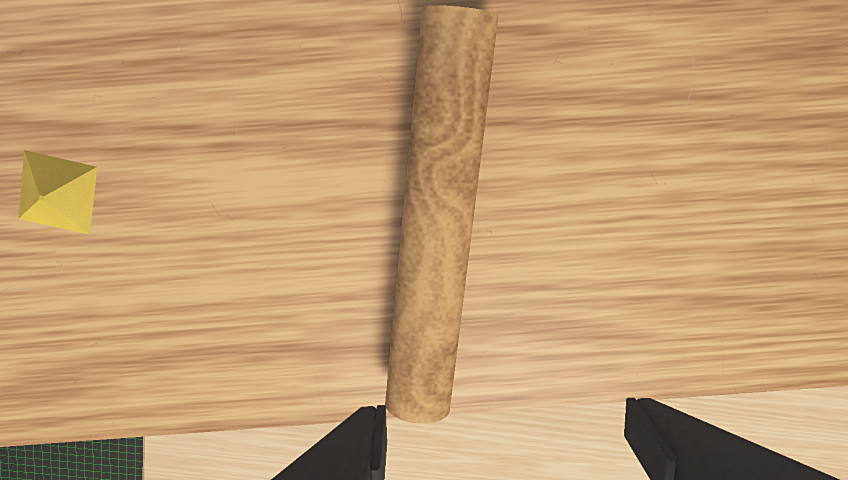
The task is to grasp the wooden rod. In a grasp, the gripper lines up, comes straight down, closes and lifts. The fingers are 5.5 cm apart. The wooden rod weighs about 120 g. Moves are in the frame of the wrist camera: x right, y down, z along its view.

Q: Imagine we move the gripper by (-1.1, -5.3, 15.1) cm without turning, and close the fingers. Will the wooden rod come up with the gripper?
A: No

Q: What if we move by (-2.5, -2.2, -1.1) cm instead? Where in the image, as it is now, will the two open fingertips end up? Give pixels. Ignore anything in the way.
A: (264, 335) and (521, 327)

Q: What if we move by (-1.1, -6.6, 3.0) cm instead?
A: (354, 156) and (550, 150)
